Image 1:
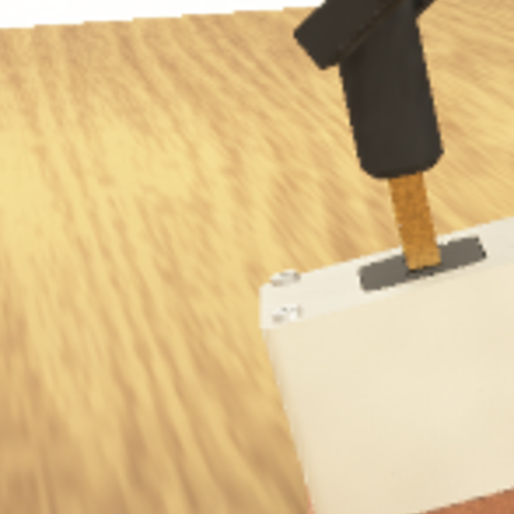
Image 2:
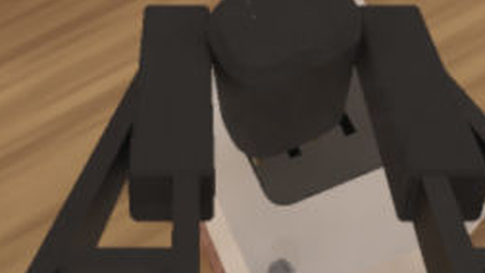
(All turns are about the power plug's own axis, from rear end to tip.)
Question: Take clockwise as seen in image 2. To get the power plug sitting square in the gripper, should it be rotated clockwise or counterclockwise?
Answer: clockwise
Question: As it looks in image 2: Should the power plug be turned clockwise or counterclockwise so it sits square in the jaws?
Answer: clockwise
